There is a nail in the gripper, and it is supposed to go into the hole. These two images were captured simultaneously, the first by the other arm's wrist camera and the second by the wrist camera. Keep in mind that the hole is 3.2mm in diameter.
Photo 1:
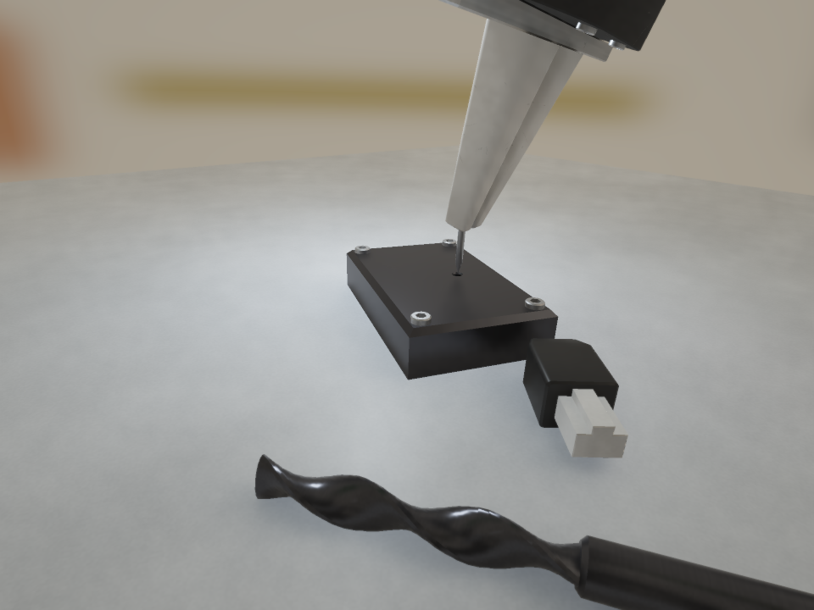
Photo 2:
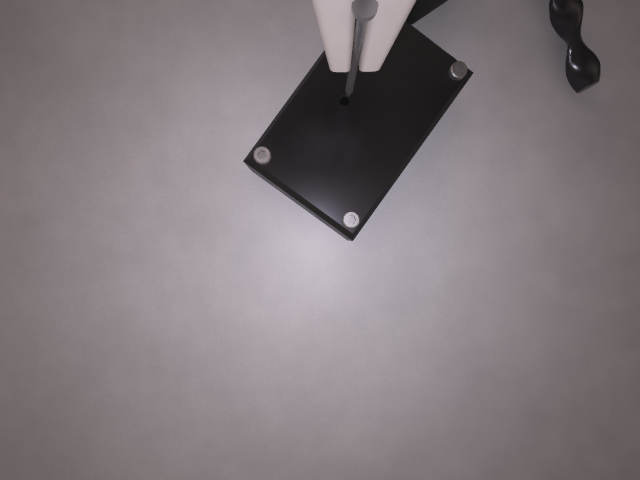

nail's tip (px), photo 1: (457, 272)
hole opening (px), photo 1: (457, 274)
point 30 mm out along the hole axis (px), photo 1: (463, 193)
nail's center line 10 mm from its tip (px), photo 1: (460, 245)
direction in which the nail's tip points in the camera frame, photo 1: [-0.05, 0.92, 0.38]
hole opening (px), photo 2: (345, 100)
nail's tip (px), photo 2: (347, 96)
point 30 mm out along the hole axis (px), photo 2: (360, 36)
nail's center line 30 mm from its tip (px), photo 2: (360, 29)
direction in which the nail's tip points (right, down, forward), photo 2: [0.00, 0.00, 1.00]
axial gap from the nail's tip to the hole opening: 1 mm
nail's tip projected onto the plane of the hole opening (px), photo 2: (347, 98)
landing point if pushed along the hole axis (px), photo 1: (457, 275)
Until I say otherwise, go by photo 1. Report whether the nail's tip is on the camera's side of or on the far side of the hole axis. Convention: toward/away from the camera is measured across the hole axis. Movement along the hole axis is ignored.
camera's side
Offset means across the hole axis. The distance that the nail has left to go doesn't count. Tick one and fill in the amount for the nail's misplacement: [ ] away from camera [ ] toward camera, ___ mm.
Toward camera, 1 mm
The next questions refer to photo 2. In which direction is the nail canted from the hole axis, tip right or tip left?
right
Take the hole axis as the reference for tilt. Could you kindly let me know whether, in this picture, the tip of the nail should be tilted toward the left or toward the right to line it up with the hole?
The tip should be tilted toward the left.
